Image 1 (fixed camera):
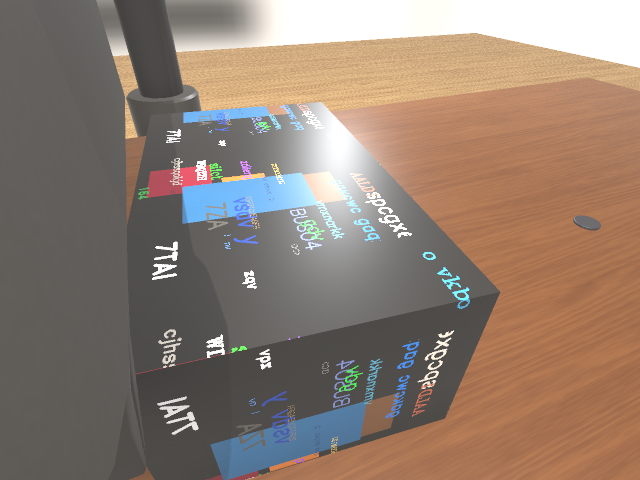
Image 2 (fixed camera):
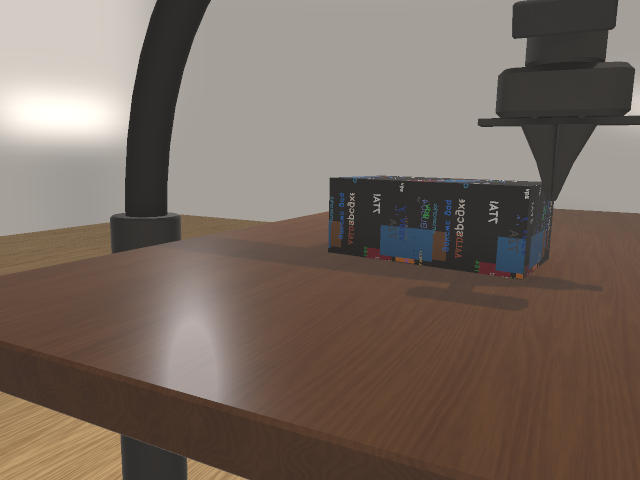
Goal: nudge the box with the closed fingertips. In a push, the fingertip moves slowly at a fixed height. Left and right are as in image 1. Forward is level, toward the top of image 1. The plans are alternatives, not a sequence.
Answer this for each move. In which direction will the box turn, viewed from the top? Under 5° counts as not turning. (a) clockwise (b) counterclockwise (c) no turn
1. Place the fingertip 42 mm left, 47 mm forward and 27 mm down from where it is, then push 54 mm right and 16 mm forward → b
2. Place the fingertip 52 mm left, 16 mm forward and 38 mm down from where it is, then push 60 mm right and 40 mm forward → b
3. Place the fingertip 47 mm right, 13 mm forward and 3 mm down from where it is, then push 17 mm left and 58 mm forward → c
